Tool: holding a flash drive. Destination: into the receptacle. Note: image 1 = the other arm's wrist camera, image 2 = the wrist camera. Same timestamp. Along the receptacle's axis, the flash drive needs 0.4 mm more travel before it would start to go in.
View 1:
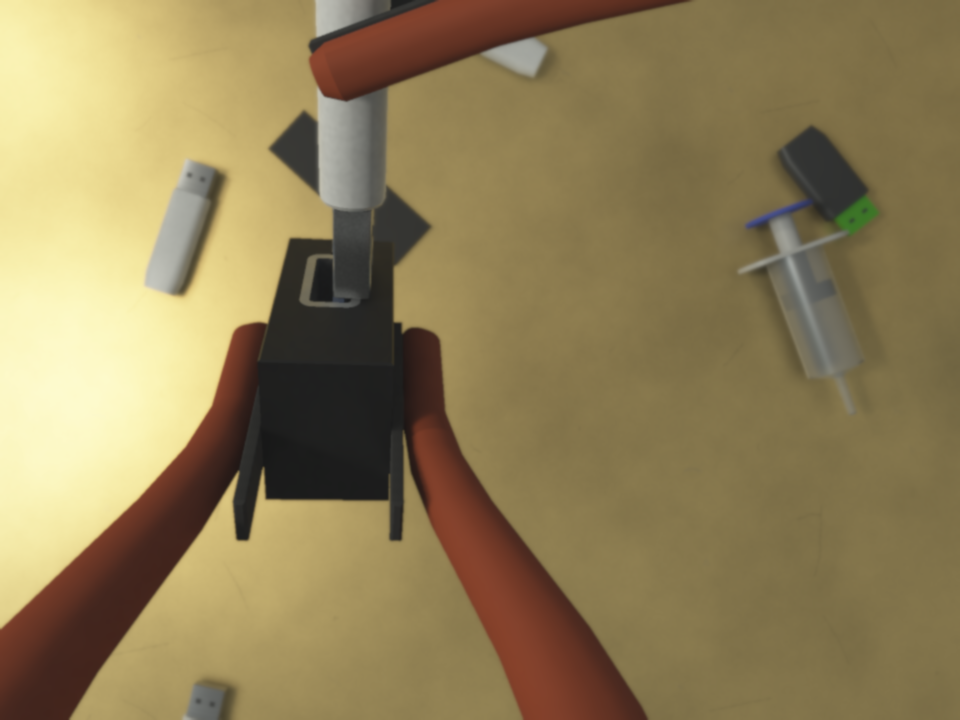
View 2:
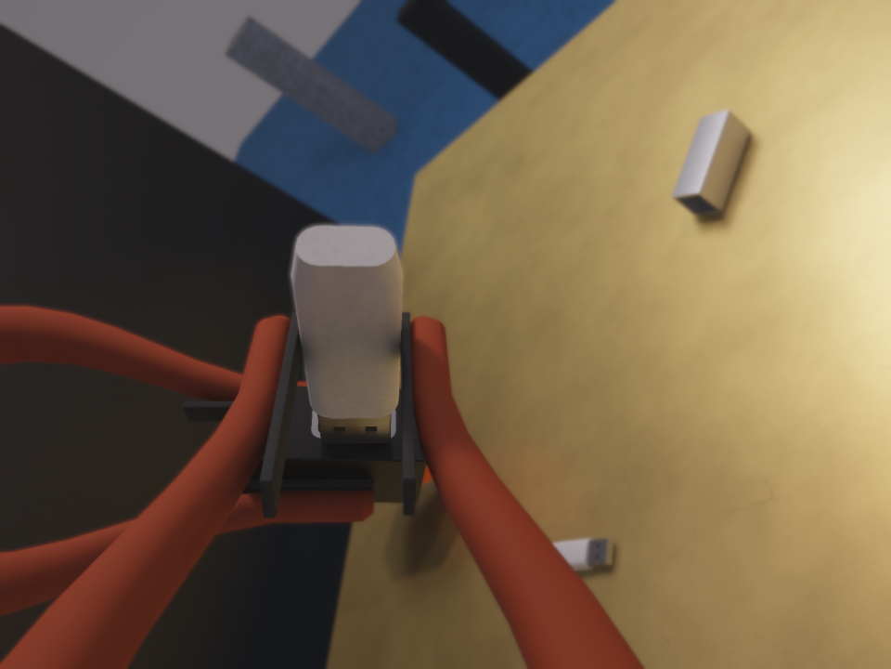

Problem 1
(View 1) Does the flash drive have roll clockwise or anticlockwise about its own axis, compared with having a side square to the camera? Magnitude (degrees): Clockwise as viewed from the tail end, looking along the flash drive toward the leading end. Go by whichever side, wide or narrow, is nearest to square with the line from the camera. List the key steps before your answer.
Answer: Across its leading end, its midline runs from [336, 275] to [371, 276]
Square to the camera, that would run from [335, 275] to [371, 276]
So it's rolled about 2° clockwise
Answer: clockwise, 2°
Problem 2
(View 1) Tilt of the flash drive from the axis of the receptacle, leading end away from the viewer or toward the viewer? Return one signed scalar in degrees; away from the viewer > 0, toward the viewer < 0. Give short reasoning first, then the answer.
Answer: Leading end at [353, 275]
30 mm back along its center line: [354, 32]
If it were straight, that would be at [356, 29]
The difference has a component of 2.8 px toward the viewer
At about 1.89 px/mm, that's 2.8 / 1.89 = 1.5 mm
Its tail end leans asin(1.5 / 30) = 3° that way, so its leading end points away from the viewer
Answer: +3
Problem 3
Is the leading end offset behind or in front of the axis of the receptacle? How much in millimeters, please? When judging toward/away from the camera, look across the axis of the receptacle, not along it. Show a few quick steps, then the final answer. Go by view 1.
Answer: View 1: leading end at [353, 275], receptacle at [332, 279]
View 2: leading end at [356, 432], receptacle at [354, 420]
Let g be the gap along the axis, d the offset away from view 1's camera, and s the offset to the right in view 1
s ≈ 2.6 mm
In view 1 it looks 0.5 mm out along the axis: 0.9 g + 0.44 d - 0.01 s = 0.5
In view 2 it looks 0.5 mm across the axis (right is positive): 1.0 d + 0.06 s = 0.5
Solving: g = 0.4 mm, d = 0.3 mm
Answer: behind, 0.3 mm
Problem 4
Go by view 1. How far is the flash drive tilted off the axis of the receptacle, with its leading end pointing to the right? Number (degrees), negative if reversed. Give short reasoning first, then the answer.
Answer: Leading end at [353, 275]
30 mm back along its center line: [354, 32]
If it were straight, that would be at [356, 29]
The difference has a component of 2.0 px to the left
At about 9.3 px/mm, that's 2.0 / 9.3 = 0.2 mm
Its tail end leans asin(0.2 / 30) = 0° that way
Answer: 0
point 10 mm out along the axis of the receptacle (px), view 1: [332, 205]
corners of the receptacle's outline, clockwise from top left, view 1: [316, 258], [354, 259], [350, 303], [308, 302]
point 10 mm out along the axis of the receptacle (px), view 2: [355, 392]
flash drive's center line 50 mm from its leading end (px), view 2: [346, 250]
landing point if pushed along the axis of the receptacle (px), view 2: [356, 433]
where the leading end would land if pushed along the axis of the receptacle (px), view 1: [353, 279]
